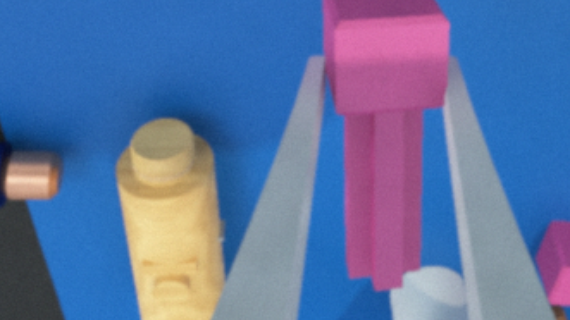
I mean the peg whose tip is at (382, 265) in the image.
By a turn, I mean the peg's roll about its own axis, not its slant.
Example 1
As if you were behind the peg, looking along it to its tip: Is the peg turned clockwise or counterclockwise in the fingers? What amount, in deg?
counterclockwise, 10 degrees

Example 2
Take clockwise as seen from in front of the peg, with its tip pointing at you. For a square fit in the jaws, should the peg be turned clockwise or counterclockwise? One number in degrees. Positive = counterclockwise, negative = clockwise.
10

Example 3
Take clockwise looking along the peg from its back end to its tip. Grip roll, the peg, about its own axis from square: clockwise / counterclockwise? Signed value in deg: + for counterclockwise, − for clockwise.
10

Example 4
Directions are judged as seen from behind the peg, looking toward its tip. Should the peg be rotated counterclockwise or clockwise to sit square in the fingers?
clockwise
